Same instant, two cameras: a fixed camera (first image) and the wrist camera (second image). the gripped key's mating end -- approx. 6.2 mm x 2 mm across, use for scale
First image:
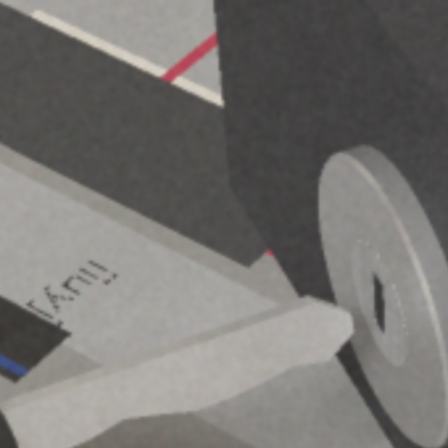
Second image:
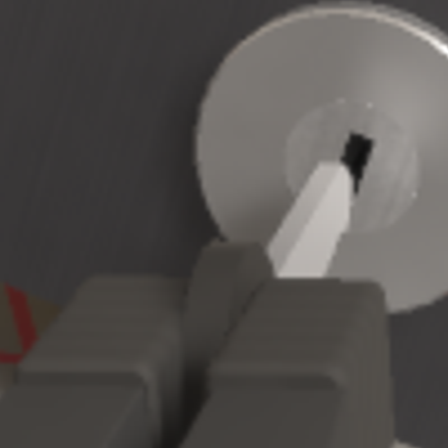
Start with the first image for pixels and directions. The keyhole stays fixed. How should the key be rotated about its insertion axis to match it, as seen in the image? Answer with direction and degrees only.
clockwise 22 degrees
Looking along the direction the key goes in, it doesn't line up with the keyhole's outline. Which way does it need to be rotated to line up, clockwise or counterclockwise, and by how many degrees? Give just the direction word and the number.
clockwise 22
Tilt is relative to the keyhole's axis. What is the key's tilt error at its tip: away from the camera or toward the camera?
The tip is off by 4° away from the camera.
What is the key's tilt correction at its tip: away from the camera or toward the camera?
The tip needs 4° toward the camera.
